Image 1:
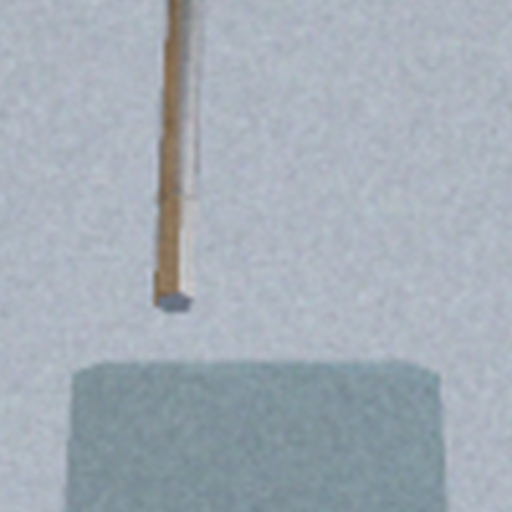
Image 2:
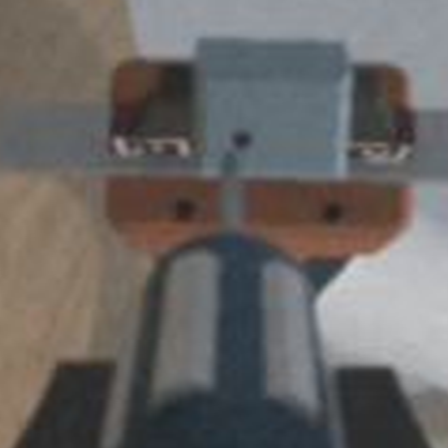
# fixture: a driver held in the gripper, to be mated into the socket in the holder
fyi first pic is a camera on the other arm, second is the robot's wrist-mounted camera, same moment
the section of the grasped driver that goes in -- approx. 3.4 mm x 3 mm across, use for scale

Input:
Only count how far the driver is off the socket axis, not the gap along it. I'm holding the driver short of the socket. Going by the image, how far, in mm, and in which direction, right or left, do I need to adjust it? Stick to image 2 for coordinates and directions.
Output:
1.4 mm, right
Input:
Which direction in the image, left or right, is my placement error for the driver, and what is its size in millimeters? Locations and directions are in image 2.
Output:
Left, 1.4 mm
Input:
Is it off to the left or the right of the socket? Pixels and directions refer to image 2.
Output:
left
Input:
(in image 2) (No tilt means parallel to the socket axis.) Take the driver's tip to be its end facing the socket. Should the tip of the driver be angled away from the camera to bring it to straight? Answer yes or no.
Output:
no
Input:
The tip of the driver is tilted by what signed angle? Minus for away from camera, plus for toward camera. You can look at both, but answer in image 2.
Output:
-2.5°
